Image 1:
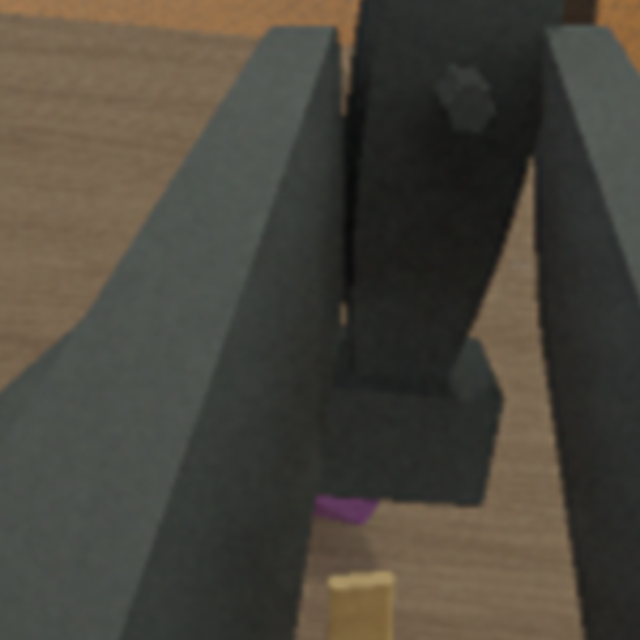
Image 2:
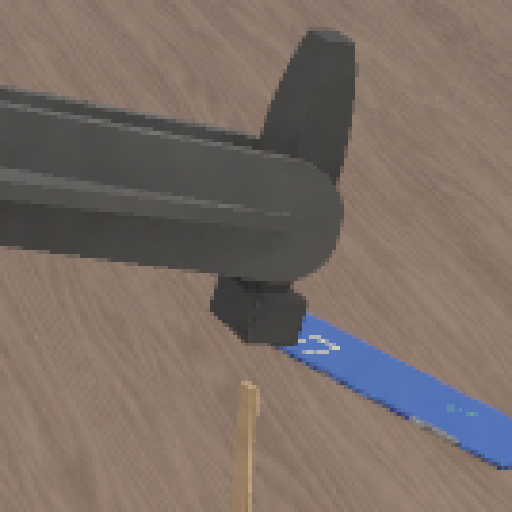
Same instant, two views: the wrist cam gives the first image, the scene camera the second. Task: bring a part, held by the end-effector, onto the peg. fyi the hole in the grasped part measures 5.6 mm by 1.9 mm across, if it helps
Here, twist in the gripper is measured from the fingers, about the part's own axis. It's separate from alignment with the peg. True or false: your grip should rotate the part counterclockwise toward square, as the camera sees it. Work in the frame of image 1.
False
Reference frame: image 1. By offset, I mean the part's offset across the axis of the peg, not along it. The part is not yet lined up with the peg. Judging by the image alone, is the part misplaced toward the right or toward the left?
Toward the right
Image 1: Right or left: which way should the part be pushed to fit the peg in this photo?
It should be pushed to the left.
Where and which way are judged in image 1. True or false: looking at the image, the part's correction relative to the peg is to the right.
False
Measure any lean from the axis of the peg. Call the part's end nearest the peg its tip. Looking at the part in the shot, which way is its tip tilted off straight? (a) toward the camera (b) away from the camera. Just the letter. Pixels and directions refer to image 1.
a
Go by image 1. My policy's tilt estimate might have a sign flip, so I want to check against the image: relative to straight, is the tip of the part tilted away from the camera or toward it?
The tip is tilted toward the camera.
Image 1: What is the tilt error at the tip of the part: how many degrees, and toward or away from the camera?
8° toward the camera
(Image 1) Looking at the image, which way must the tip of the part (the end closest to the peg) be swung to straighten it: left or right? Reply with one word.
right
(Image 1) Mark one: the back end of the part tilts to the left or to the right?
right
